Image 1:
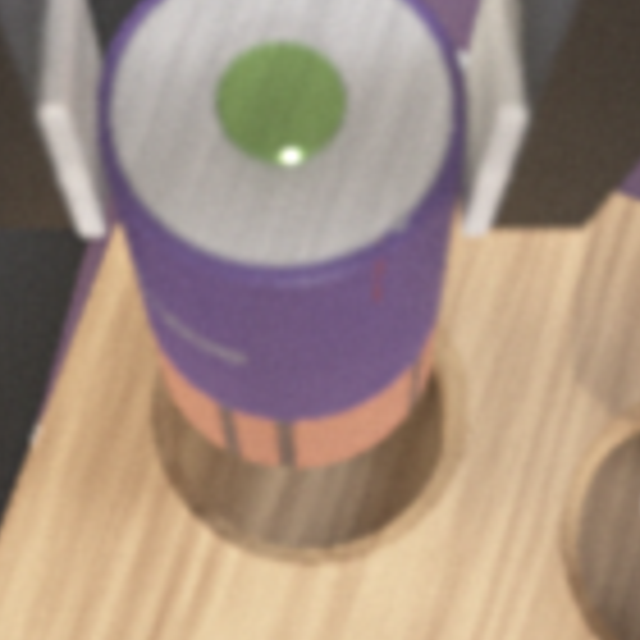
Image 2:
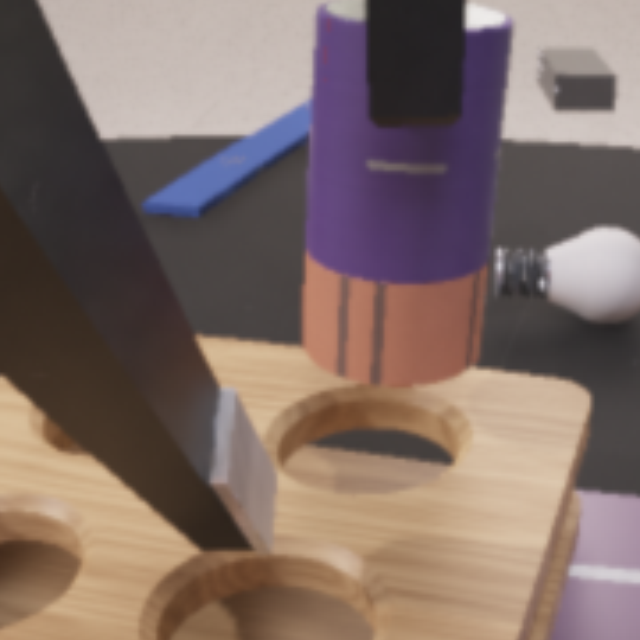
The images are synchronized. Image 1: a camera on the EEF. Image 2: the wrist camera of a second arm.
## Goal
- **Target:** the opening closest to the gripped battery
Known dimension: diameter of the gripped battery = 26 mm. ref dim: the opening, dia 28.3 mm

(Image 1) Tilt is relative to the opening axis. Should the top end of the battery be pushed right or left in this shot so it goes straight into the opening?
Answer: Right.
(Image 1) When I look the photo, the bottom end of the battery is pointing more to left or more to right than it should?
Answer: right
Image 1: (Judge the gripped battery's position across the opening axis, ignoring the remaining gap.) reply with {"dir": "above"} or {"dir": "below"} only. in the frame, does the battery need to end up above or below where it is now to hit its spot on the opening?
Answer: {"dir": "below"}
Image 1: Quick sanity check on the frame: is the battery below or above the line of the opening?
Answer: Above
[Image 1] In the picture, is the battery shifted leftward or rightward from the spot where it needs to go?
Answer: It's shifted leftward.
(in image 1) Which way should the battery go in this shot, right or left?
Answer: It should go right.
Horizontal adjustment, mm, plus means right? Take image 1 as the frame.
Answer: 1.5 mm
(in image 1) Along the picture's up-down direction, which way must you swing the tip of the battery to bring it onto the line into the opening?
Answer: Upward
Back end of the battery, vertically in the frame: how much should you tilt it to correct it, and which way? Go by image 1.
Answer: 4°, down
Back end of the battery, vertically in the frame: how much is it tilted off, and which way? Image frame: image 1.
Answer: 4°, up
